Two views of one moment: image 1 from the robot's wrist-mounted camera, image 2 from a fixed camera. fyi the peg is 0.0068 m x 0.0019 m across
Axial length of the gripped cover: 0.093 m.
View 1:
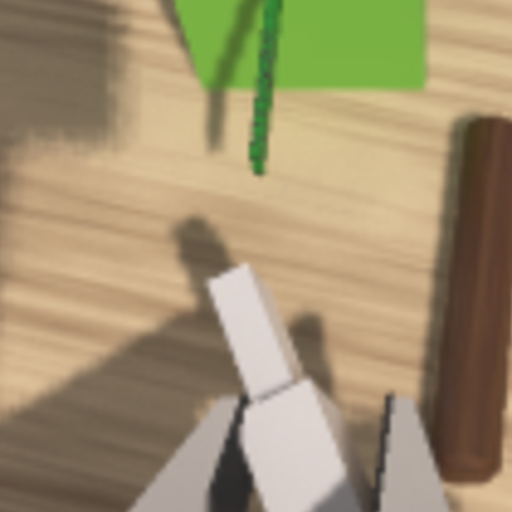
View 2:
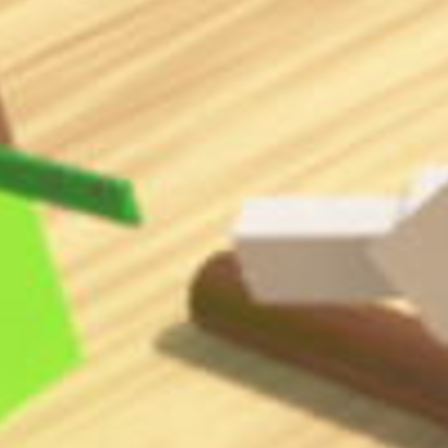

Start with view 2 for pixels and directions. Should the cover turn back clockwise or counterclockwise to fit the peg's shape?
clockwise
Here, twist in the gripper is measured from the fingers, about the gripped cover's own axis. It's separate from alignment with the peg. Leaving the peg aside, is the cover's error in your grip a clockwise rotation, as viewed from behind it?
No
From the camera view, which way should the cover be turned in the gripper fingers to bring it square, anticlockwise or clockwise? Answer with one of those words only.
clockwise
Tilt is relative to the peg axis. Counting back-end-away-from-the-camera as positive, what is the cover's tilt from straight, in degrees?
19 degrees
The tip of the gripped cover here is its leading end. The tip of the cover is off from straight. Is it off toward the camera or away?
toward
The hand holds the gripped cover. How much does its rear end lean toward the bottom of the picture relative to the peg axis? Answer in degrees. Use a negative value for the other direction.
-15
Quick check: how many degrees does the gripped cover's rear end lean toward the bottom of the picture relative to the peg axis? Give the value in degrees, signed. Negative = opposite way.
-15
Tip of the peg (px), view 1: x=257, y=165
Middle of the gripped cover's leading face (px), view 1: x=239, y=285
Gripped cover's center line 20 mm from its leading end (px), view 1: x=284, y=403
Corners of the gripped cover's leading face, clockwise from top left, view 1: x=205, y=280, x=246, y=261, x=271, y=289, x=232, y=307
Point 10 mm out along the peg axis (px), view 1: x=251, y=221
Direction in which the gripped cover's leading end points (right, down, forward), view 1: [-0.40, -0.80, 0.45]
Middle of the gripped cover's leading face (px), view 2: x=248, y=250
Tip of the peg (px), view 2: x=131, y=204
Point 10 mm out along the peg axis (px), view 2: x=191, y=221
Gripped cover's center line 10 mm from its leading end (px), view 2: x=329, y=249
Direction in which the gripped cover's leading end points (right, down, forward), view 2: [-0.98, 0.02, 0.17]
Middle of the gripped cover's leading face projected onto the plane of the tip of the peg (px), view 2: x=128, y=217
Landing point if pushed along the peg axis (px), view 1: x=251, y=169
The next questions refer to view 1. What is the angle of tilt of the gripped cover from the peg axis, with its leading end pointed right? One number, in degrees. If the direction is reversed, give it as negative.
-23
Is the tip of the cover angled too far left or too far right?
Too far left
